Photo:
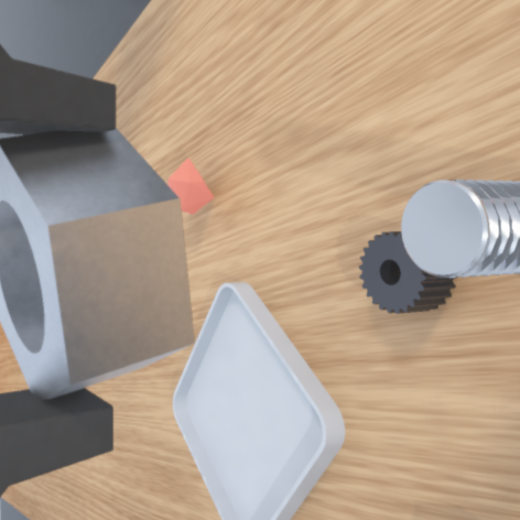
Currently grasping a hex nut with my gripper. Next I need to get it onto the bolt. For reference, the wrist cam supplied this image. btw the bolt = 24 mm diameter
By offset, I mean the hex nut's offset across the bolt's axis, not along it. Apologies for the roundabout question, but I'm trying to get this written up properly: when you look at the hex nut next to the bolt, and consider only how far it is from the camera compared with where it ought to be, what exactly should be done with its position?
Move it farther from the camera
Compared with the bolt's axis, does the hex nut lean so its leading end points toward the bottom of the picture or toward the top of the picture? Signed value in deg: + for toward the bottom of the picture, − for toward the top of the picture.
-11
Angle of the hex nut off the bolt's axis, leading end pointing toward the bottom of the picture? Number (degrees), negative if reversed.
-11
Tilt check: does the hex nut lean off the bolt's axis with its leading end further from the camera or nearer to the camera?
further
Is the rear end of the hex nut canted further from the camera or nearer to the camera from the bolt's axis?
nearer
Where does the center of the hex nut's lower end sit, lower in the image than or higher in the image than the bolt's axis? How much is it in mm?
3.1 mm lower
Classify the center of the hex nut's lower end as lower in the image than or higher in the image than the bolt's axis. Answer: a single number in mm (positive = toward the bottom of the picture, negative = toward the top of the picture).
3.1
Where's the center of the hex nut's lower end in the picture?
(128, 250)
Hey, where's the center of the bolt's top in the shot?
(439, 228)
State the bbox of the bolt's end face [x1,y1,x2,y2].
[401, 182, 482, 274]
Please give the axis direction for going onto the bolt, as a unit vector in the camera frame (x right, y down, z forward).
[0.92, 0.00, 0.40]
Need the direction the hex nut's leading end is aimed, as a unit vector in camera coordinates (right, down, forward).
[0.88, -0.18, 0.43]
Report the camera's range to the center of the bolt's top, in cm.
16.0 cm
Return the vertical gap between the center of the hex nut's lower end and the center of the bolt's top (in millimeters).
82.5
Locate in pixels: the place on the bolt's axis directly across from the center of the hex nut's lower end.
(119, 232)
